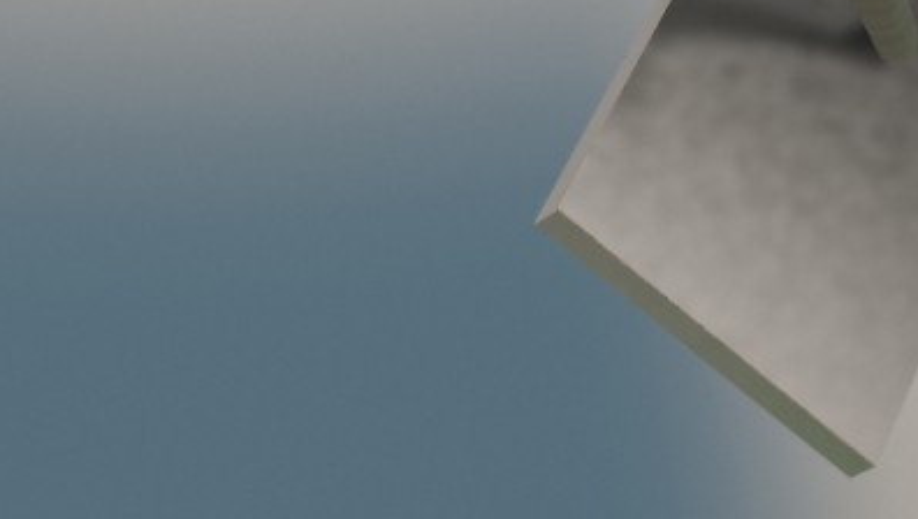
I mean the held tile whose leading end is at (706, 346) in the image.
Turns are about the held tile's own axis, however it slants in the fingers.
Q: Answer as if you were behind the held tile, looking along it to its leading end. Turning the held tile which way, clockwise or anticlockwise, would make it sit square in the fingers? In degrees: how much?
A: anticlockwise, 31°
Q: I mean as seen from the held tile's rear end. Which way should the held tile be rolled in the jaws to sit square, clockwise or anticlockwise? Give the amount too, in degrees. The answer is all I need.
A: anticlockwise, 31°
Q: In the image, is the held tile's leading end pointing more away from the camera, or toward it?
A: toward
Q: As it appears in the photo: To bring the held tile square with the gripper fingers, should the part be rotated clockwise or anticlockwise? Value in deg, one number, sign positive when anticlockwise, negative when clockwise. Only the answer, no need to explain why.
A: -31
